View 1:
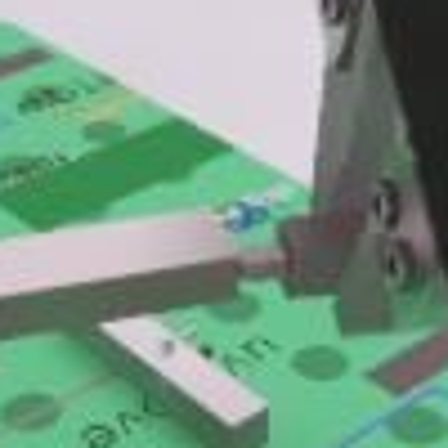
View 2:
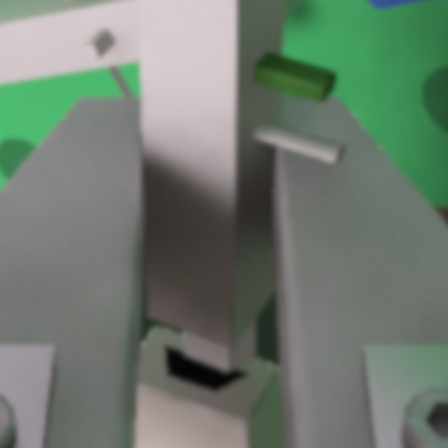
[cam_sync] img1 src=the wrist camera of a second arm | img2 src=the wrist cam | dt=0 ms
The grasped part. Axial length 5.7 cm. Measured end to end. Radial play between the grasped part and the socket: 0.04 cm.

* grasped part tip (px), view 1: (237, 261)
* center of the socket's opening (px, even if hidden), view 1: (227, 252)
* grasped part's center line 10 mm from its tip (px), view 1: (305, 256)
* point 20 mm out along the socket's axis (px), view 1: (360, 230)
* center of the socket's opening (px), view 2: (199, 371)
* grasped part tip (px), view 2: (212, 355)
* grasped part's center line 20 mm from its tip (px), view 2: (212, 182)
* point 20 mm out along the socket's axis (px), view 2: (178, 205)
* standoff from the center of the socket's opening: 1.3 mm
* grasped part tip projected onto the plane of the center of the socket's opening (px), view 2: (213, 365)
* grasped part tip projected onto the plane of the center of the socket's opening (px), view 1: (228, 263)

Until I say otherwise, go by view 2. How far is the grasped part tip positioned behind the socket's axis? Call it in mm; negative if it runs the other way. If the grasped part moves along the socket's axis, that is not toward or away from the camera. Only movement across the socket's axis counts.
0.5

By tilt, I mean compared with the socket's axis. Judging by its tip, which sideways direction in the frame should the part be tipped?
Right

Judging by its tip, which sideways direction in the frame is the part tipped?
Left

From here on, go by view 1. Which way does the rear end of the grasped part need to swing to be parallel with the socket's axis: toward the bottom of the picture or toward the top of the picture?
up
